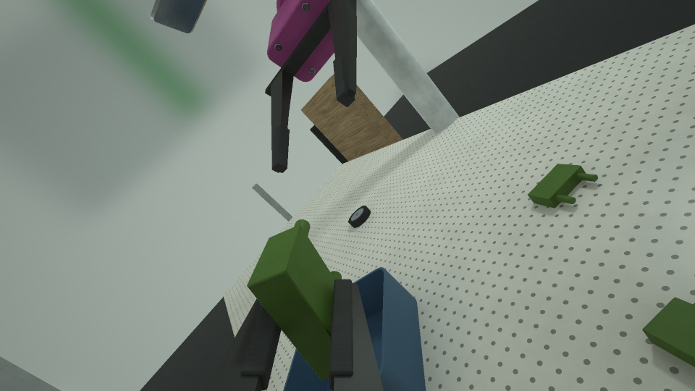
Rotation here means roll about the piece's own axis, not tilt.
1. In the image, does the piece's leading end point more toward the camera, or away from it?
away
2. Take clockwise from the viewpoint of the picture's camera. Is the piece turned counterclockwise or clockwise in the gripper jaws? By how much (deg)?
counterclockwise, 26°
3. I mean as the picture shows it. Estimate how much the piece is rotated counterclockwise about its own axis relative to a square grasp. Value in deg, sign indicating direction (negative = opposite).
26
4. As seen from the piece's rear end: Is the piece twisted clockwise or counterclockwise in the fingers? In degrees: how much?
counterclockwise, 26°
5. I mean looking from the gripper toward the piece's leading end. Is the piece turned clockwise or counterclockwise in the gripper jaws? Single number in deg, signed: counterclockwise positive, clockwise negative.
26
